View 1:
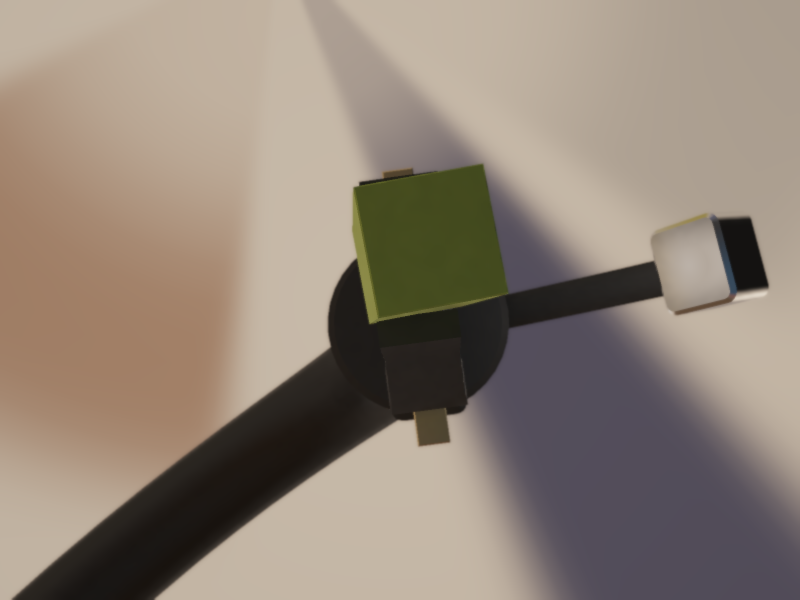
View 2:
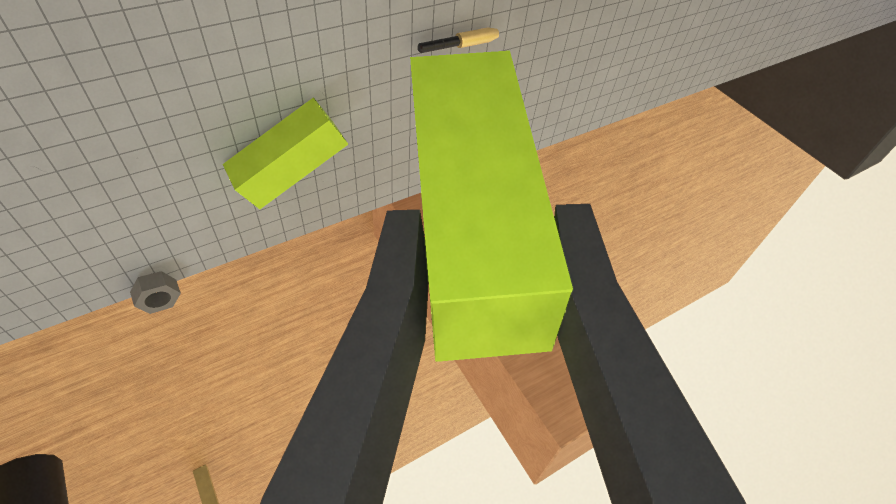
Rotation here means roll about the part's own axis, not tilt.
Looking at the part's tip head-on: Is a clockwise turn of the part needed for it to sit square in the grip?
yes
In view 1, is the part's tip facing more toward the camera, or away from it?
toward
